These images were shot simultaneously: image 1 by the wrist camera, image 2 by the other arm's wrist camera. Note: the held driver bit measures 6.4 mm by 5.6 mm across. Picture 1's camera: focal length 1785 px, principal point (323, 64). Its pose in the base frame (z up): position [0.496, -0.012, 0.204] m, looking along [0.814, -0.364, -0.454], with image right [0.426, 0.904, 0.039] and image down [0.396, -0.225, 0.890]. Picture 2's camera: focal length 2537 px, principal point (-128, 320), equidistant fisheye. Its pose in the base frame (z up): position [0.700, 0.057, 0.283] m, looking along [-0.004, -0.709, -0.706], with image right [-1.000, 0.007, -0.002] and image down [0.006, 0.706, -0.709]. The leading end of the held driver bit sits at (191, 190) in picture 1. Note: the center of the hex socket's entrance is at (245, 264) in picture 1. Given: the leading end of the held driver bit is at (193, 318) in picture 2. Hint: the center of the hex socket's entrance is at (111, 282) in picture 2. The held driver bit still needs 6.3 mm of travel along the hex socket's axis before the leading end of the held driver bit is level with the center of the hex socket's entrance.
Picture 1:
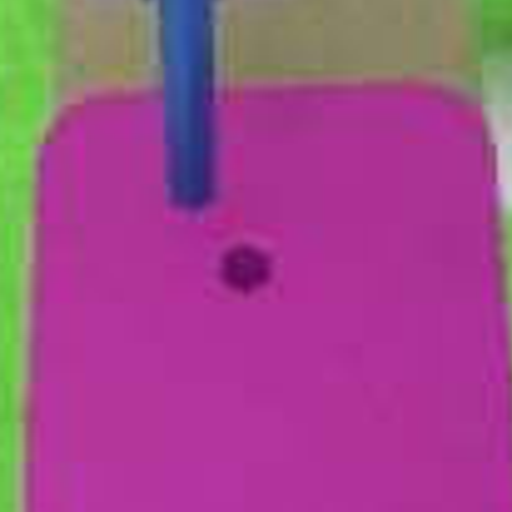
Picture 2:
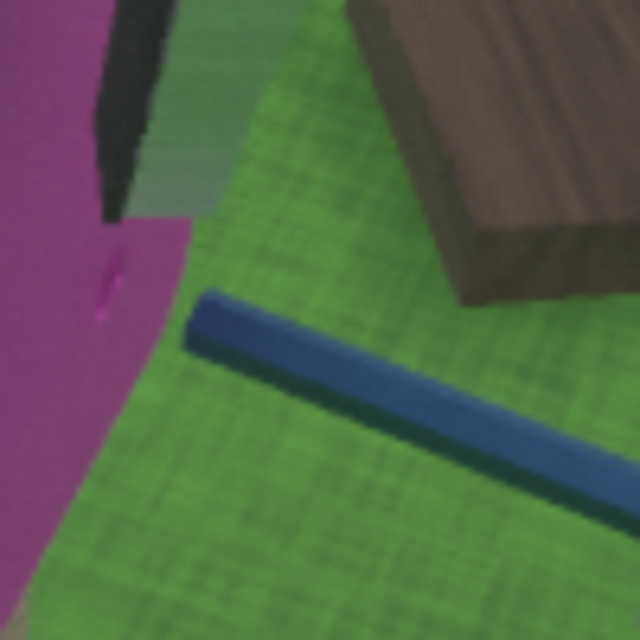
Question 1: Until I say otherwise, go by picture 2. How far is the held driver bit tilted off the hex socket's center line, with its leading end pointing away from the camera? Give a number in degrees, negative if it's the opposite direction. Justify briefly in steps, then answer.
If it were straight, the held driver bit would be seen about 80° from end-on
It's seen about 80° from end-on
Its tail end leans 80 - 80 = 0°
=> 0

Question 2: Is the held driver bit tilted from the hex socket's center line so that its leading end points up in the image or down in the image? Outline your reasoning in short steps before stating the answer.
Leading end at (193, 318)
30 mm back along its center line: (495, 442)
If it were straight, that would be at (505, 416)
The difference has a component of 27.4 px down in the image
At about 11.16 px/mm, that's 27.4 / 11.16 = 2.5 mm
Its tail end leans asin(2.5 / 30) = 5° that way, so its leading end points up in the image
=> Up

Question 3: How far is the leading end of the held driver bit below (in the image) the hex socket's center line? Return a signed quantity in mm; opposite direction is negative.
0.8

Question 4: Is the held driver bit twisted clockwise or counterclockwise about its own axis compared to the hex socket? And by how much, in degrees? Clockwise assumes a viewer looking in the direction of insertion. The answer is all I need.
Counterclockwise, 3°

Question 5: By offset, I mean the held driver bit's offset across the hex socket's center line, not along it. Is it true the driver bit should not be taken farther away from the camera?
Yes
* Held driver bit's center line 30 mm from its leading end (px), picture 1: (187, 61)
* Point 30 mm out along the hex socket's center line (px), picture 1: (234, 164)
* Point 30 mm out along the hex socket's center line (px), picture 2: (433, 384)
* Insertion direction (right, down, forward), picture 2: [-0.91, -0.30, 0.30]
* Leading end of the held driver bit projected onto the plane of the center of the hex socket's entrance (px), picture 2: (129, 297)
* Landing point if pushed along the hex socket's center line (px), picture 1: (194, 210)

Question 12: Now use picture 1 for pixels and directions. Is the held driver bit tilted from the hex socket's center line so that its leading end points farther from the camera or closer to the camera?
Closer
